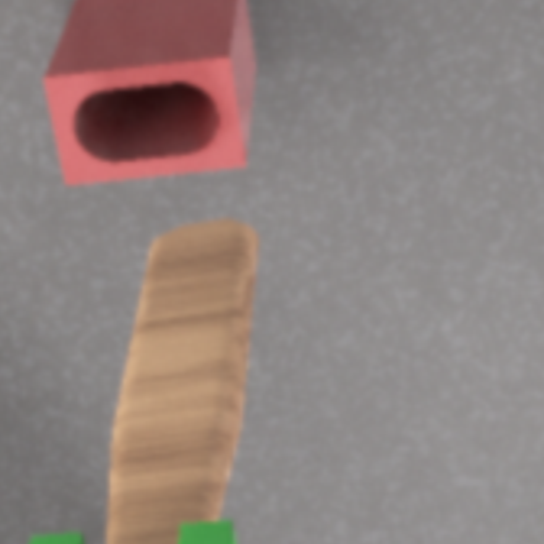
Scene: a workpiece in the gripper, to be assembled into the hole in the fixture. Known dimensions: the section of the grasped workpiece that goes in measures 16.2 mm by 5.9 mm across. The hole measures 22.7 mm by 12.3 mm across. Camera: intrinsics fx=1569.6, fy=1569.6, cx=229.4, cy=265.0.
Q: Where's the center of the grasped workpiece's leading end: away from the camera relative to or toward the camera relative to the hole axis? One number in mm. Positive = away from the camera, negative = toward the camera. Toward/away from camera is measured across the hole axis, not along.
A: 10
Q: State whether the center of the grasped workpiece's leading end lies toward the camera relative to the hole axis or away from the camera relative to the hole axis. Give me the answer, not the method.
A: away
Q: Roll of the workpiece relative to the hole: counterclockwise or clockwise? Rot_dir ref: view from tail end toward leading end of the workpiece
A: counterclockwise
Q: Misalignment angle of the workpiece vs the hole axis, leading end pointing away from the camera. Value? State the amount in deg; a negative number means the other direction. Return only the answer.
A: -3
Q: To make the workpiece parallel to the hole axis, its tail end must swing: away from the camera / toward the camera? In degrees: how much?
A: toward, 3 deg
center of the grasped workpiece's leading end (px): (206, 231)
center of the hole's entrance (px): (145, 122)
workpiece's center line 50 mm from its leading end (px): (174, 442)
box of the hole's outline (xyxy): [72, 81, 219, 162]
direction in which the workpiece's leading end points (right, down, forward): [0.06, -0.53, 0.84]
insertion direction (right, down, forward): [0.05, -0.49, 0.87]
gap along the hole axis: 12 mm
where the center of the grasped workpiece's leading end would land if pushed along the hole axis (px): (211, 195)
